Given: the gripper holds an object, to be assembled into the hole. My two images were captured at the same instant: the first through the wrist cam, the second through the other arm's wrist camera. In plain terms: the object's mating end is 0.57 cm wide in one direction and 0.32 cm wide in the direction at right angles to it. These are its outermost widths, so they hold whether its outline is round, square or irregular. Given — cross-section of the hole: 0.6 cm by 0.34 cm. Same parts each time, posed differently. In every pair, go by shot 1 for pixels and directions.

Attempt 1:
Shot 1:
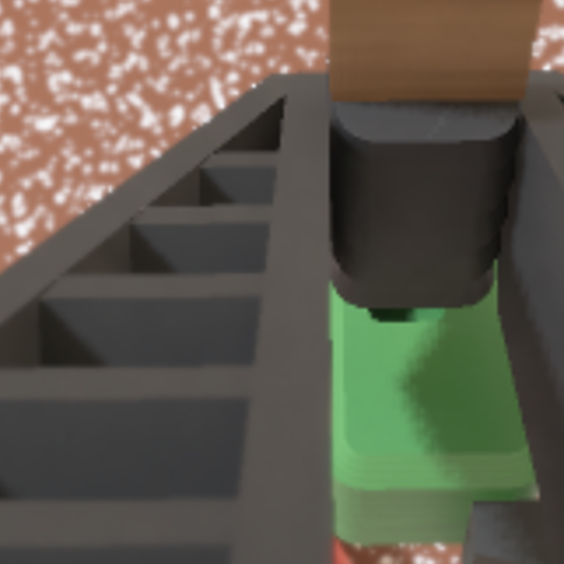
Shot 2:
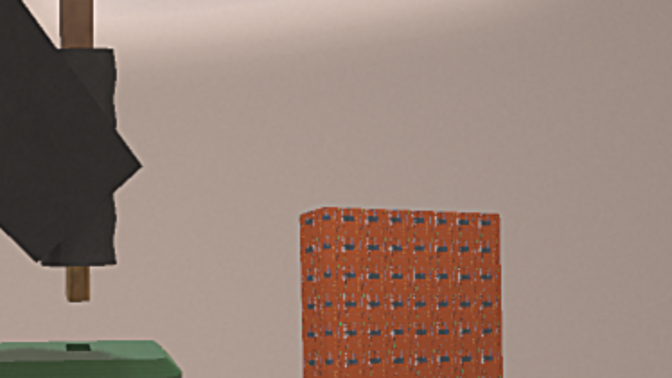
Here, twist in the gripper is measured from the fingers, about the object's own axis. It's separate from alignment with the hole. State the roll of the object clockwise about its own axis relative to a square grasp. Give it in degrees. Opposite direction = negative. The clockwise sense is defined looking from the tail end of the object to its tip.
0
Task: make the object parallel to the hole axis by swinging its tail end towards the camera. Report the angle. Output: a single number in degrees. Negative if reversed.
0
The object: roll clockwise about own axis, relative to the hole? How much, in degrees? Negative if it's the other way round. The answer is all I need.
0
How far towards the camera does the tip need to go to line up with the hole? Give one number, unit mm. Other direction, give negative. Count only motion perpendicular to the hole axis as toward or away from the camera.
0
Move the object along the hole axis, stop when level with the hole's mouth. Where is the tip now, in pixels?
(407, 300)

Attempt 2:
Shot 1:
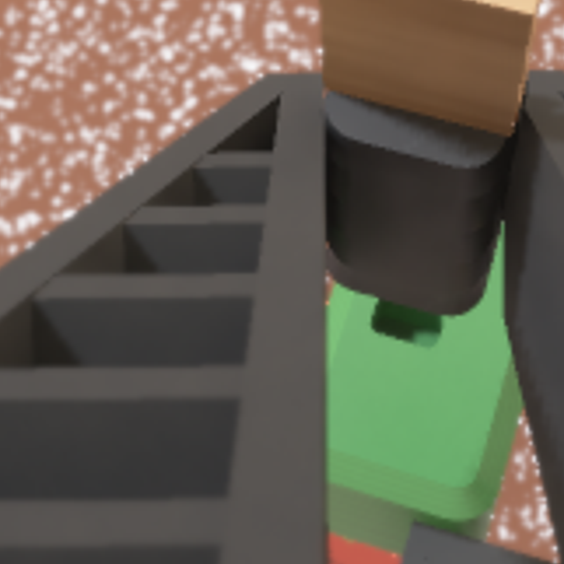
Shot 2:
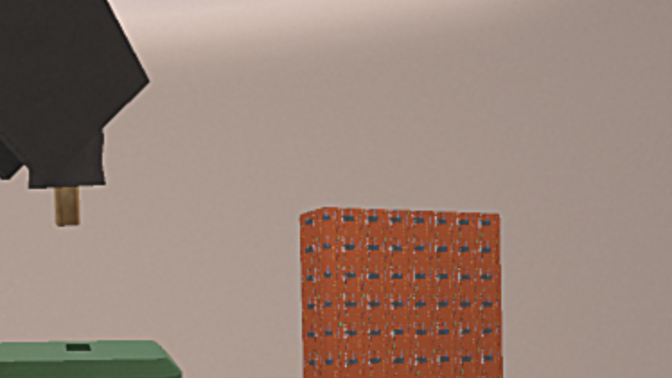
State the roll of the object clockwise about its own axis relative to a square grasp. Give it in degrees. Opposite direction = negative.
17
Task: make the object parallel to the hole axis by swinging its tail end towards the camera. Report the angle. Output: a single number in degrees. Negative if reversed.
-2
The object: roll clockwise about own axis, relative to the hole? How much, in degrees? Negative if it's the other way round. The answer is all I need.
-1
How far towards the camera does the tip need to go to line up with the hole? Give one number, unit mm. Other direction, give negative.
-1
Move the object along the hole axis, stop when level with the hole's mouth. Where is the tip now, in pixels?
(405, 337)

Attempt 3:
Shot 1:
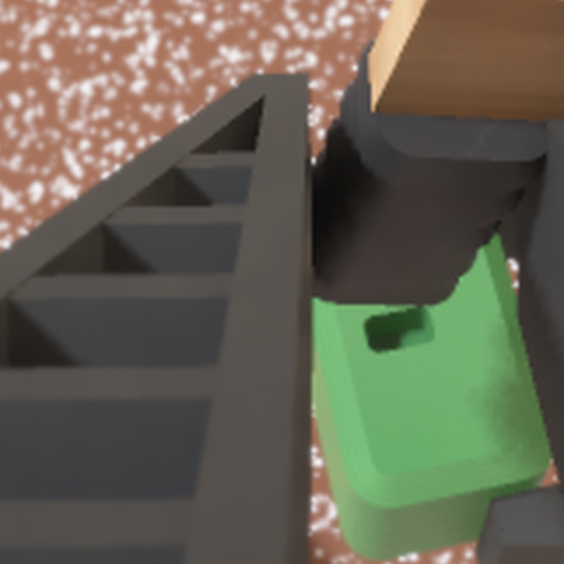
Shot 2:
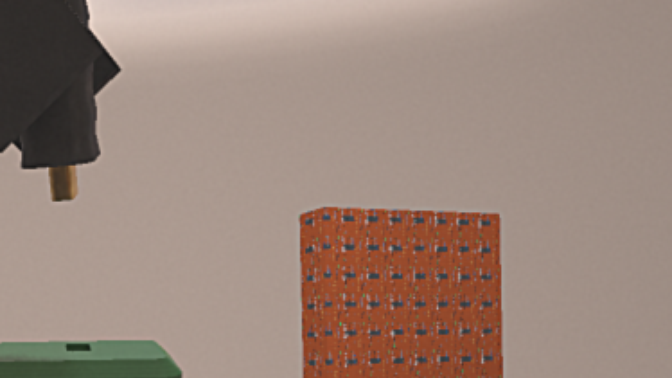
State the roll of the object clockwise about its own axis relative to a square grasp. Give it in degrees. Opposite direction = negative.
-1
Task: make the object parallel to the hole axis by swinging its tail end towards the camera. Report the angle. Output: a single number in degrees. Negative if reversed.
-2
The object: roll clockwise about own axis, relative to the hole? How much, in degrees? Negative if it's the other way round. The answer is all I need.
11
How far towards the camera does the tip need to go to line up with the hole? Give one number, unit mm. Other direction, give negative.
-3
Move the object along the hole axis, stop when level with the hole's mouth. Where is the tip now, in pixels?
(355, 355)
